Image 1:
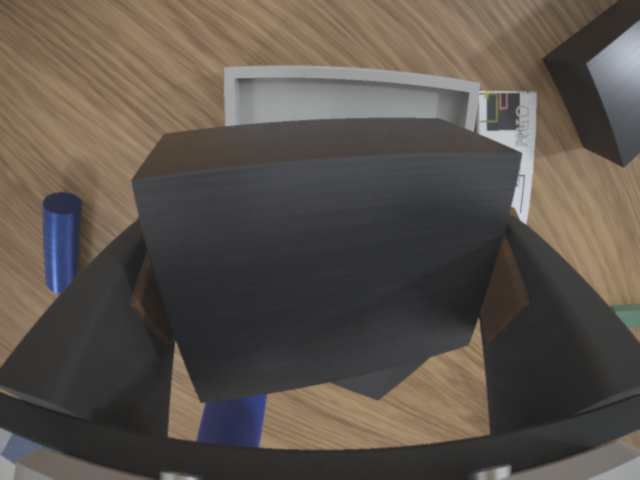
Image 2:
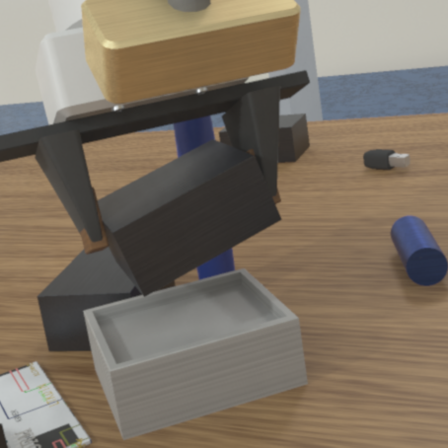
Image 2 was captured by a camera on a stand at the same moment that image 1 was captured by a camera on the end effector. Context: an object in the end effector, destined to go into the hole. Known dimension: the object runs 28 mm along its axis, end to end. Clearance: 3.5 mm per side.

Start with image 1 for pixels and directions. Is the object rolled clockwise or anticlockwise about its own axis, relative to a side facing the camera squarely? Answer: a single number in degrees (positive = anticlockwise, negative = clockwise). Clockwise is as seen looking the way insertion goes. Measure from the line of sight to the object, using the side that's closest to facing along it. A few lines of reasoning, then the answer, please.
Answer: Across its leading end, its midline runs from (181, 234) to (428, 206)
Square to the camera, that would run from (203, 280) to (424, 158)
So it's rolled about 25° clockwise
=> -25

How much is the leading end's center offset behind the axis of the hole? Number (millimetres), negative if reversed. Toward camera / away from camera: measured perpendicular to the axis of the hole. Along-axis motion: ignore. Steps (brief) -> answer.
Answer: Image 1: leading end at (313, 218), hole at (350, 169)
Image 2: leading end at (195, 242), hole at (184, 313)
Let g be the gap along the axis, d the offset away from image 1's camera, and s the offset to the right in image 1
s ≈ -10.6 mm
In image 1 it looks 8.7 mm out along the axis: 0.3 g + 0.94 d + 0.16 s = 8.7
In image 2 it looks 26.7 mm out along the axis: 0.91 g + 0.39 d - 0.14 s = 26.7
Solving: g = 26.6 mm, d = 2.6 mm
=> 2.6

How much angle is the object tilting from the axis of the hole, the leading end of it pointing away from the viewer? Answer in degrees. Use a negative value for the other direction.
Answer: -3

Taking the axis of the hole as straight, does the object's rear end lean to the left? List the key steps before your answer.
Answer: Leading end at (313, 218)
20 mm back along its center line: (339, 266)
If it were straight, that would be at (311, 266)
The difference has a component of 28.1 px to the right
At about 5.58 px/mm, that's 28.1 / 5.58 = 5.0 mm
Its rear end leans asin(5.0 / 20) = 14° that way, so its leading end points to the left
=> No

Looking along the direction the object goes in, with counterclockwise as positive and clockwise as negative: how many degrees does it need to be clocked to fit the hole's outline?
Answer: -2°

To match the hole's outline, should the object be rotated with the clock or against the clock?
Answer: with
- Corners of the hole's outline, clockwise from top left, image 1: (234, 78), (469, 92), (442, 249), (242, 243)
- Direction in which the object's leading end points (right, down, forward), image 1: [-0.26, -0.48, 0.84]
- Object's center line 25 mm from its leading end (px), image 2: (170, 188)
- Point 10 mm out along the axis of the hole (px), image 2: (180, 290)
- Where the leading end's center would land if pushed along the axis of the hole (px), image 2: (205, 303)
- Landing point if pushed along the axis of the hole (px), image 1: (315, 180)

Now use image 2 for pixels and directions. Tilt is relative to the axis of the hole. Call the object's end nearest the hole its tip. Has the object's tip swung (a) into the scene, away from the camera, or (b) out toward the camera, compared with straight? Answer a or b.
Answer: a

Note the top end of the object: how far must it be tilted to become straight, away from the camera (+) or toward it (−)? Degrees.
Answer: 3°

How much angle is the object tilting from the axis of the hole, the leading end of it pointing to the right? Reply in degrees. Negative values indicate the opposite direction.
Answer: 15

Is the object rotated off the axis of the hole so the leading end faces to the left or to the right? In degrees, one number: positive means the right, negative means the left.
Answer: 15
